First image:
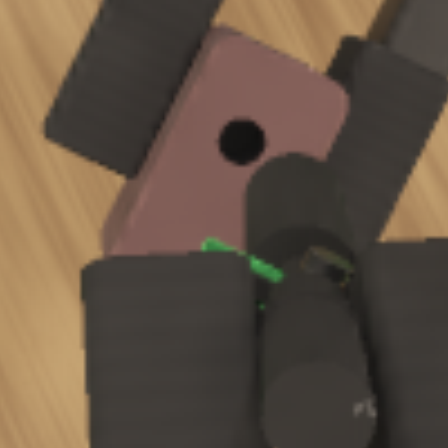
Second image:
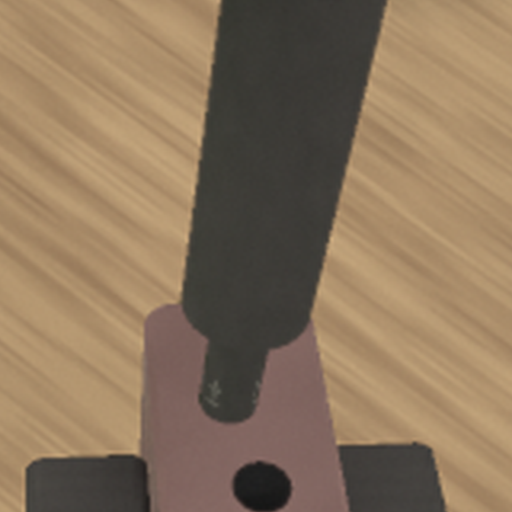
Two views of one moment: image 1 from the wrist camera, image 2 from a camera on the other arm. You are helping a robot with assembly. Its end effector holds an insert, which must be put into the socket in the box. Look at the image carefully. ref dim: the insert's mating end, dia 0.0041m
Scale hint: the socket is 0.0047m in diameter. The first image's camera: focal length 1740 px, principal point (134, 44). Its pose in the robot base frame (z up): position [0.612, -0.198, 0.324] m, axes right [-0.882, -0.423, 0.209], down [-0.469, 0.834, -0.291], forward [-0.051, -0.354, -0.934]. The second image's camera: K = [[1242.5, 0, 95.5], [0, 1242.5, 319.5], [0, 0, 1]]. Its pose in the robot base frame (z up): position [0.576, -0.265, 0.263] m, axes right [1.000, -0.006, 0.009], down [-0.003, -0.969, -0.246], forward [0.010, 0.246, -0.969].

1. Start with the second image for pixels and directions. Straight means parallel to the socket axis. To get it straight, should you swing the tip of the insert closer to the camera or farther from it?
farther
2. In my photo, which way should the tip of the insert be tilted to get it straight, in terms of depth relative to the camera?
Away from the camera
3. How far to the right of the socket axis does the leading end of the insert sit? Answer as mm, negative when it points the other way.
-3
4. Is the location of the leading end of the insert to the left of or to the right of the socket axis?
left
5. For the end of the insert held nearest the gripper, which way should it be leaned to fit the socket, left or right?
left
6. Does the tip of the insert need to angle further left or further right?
Further right
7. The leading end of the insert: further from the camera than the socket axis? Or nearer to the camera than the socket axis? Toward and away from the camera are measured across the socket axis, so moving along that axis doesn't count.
nearer
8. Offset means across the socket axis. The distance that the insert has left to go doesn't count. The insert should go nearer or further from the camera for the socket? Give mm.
Further, 1 mm.
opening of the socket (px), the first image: (242, 141)
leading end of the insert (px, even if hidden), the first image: (290, 176)
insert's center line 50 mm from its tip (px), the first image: (310, 352)
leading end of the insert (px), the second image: (227, 402)
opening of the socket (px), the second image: (261, 487)
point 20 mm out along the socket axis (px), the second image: (292, 332)
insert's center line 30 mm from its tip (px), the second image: (296, 34)
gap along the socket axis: 12 mm
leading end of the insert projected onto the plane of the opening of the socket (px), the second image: (215, 488)
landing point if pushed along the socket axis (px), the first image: (275, 158)
